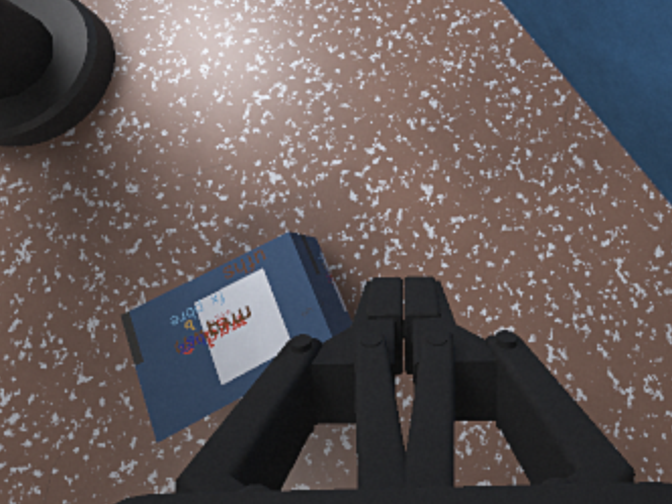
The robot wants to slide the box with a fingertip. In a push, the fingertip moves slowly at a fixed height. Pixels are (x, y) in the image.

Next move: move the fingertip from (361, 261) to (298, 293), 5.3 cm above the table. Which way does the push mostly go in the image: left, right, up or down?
left

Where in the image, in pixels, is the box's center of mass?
(252, 320)

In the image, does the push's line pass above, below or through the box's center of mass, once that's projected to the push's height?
Through it

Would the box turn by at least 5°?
No.
